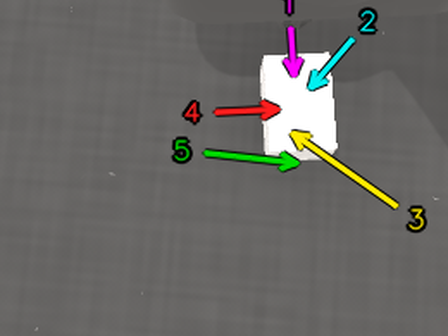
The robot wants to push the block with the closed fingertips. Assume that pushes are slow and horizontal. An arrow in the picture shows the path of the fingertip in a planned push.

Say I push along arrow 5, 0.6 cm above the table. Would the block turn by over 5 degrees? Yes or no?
Yes
